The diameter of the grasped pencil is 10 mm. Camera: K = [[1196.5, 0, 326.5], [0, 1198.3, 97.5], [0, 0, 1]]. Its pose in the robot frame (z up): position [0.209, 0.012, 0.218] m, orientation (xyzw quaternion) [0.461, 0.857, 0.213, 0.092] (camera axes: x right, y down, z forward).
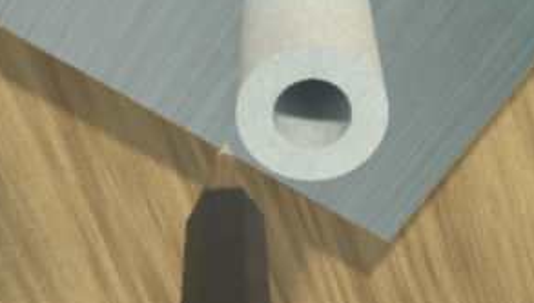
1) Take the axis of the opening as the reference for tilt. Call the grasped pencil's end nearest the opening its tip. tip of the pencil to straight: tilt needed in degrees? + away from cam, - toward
-6°

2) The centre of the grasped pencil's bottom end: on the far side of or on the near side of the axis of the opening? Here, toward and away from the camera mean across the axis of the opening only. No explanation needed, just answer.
far side

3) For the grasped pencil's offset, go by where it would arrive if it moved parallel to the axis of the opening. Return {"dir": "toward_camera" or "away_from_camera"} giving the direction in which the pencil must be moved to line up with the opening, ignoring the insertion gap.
{"dir": "toward_camera"}

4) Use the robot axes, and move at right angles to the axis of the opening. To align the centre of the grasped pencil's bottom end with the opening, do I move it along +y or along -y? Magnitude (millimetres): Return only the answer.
+y, 8 mm

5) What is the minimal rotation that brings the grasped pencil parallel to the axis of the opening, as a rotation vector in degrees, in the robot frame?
[-1, 7, 0]

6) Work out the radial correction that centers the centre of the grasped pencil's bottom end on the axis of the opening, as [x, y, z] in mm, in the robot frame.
[-10.6, 8.2, 0.0]

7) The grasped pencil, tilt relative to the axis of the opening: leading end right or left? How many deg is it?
left, 2°

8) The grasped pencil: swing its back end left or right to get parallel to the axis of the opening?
left

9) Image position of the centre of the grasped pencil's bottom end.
(225, 146)

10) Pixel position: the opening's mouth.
(312, 114)

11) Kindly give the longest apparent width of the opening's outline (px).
80 px

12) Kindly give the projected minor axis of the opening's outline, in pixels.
70 px

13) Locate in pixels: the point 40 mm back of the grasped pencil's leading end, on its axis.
(225, 282)

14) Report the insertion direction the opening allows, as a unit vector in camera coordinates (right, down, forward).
[-0.04, -0.45, 0.89]

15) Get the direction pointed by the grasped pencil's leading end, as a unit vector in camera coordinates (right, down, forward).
[-0.08, -0.35, 0.93]

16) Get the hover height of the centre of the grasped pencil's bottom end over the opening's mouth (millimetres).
2 mm

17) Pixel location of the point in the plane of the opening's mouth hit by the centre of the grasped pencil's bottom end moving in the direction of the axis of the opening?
(225, 141)

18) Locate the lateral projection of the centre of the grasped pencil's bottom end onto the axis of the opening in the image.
(312, 119)
